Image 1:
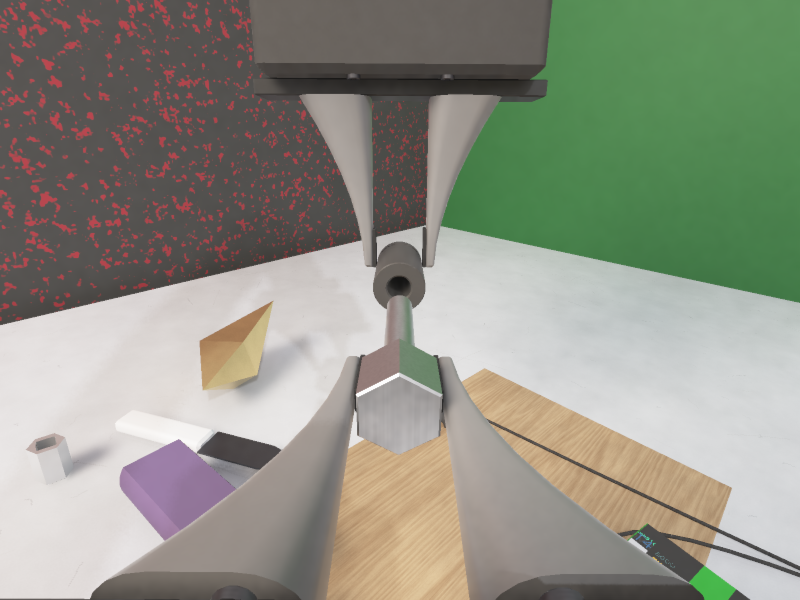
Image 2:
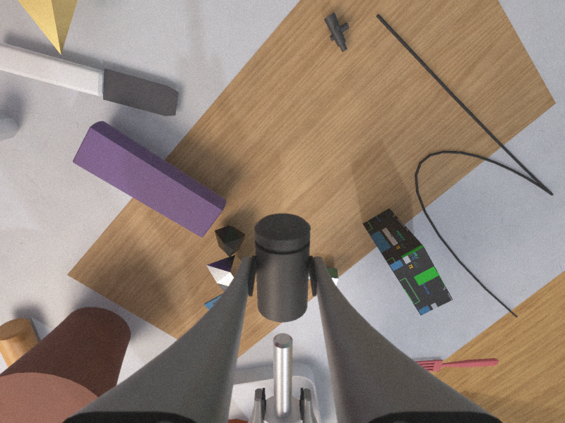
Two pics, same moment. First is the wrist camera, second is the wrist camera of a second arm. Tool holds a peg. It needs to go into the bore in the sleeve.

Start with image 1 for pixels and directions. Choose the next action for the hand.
It's lined up and straight, so push it straight in.
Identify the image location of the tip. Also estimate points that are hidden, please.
(399, 305)
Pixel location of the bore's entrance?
(399, 288)
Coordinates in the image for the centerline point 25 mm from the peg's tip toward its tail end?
(399, 335)
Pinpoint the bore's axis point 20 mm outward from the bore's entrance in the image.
(399, 306)
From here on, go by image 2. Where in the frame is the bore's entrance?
(282, 304)
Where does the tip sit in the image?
(282, 338)
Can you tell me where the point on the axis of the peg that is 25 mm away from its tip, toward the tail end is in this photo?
(282, 377)
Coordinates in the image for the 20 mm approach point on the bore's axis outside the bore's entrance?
(282, 339)
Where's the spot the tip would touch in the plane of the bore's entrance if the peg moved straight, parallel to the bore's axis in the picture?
(282, 304)
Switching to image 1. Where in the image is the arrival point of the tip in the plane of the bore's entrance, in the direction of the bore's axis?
(399, 288)
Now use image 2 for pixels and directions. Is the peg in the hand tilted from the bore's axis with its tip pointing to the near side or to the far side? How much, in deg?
0 degrees
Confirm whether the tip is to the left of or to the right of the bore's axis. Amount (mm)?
0 mm
